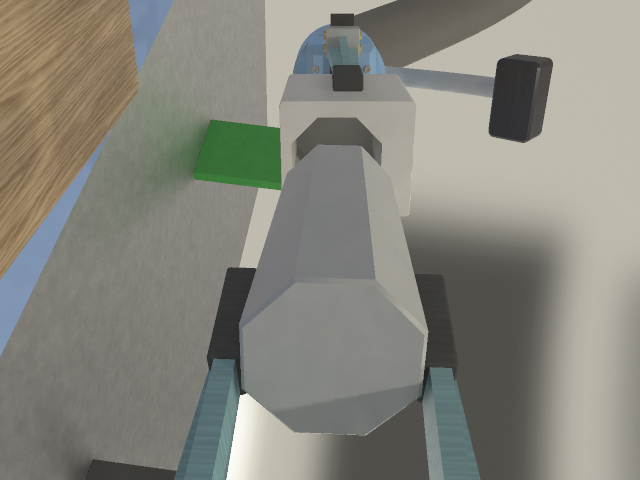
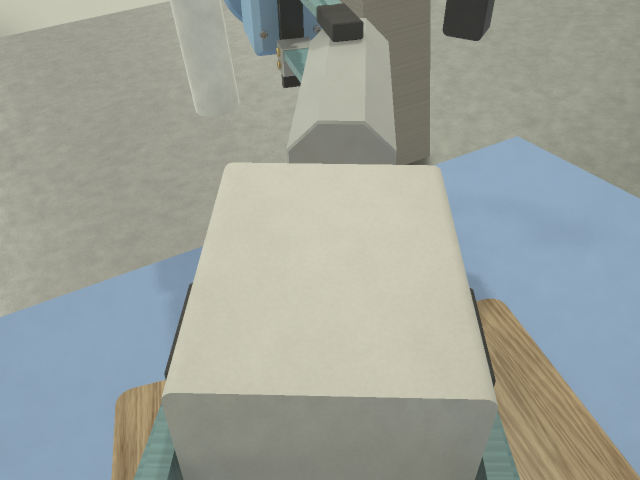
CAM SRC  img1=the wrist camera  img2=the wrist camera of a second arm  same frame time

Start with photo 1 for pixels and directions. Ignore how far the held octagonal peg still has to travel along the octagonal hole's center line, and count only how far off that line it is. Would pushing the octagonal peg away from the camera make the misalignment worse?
No
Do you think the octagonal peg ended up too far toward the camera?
Yes
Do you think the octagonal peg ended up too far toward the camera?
Yes
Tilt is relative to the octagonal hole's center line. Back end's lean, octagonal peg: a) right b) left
b
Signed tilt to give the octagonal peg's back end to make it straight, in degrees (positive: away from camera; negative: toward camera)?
+2°
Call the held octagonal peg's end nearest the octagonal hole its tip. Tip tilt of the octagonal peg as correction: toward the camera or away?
As correction, the tip should be tilted 2° toward the camera.
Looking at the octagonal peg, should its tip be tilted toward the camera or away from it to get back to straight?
toward
